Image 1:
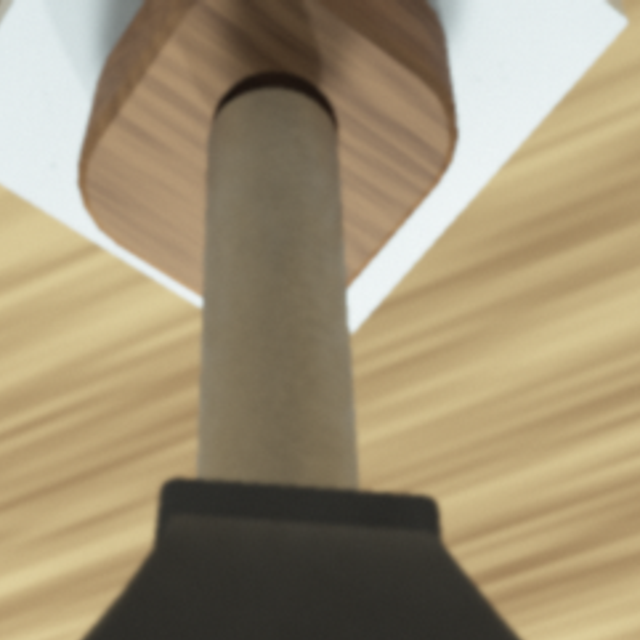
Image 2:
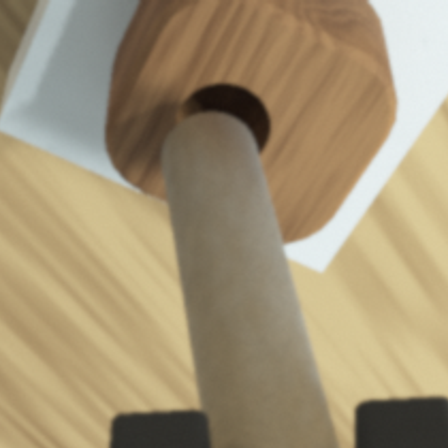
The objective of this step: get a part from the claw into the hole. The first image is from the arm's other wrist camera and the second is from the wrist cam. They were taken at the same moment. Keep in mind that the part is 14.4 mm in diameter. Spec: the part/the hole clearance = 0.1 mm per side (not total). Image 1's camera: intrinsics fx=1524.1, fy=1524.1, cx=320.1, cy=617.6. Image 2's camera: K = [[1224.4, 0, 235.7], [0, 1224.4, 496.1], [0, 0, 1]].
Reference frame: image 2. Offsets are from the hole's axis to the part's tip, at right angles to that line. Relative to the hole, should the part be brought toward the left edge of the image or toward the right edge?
It should be brought toward the right edge.
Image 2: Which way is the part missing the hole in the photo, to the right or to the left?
It's missing it to the left.
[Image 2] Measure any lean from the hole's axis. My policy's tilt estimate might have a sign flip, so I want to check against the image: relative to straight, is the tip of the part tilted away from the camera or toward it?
The tip is tilted away from the camera.
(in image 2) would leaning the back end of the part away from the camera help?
yes
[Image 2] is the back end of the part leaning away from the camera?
no
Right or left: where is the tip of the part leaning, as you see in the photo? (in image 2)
left
